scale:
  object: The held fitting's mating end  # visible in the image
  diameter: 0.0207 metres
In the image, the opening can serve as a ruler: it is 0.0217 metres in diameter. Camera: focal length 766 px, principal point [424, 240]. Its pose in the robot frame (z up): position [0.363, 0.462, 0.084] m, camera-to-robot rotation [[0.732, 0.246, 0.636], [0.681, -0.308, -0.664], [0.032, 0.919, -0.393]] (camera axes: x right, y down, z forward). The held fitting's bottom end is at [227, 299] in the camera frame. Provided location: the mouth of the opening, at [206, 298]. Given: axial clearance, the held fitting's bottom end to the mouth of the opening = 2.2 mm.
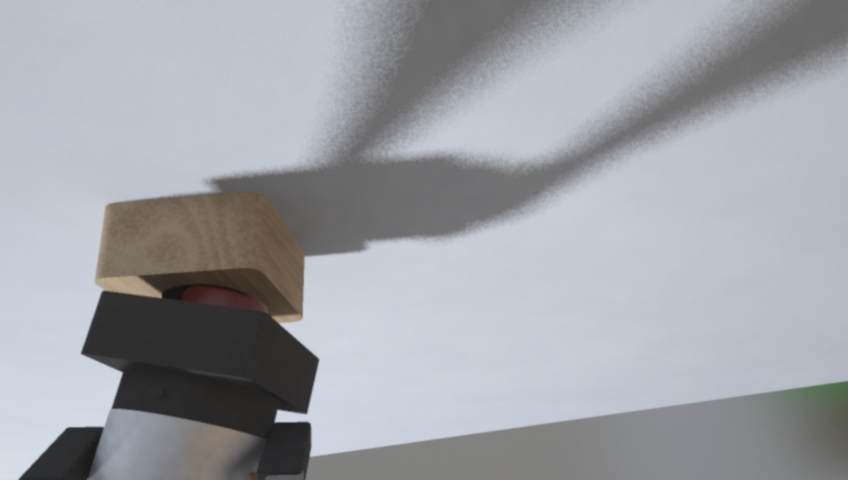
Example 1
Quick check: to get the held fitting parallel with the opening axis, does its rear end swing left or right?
Right
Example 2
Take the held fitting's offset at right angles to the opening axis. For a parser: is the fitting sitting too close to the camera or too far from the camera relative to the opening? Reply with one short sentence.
It is too close to the camera.
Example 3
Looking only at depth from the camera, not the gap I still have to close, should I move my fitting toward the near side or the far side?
Toward the far side.
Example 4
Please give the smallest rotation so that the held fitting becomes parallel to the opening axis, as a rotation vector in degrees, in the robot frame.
[-9, 7, 0]
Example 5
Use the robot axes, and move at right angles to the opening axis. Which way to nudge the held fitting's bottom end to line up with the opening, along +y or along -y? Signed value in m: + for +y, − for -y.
-0.0080
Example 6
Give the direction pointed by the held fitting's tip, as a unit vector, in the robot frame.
[0.12, 0.16, -0.98]
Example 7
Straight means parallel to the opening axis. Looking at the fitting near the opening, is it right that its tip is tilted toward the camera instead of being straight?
Yes
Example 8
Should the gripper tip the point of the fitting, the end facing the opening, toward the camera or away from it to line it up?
Away from it
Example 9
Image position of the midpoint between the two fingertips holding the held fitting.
[190, 438]
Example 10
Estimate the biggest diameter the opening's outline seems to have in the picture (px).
89
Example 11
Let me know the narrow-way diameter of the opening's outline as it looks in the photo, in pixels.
27
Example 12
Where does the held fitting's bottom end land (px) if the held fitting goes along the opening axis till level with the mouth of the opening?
[227, 291]
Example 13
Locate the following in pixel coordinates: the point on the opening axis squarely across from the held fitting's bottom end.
[205, 306]
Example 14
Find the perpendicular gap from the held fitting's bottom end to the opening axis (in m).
0.0081
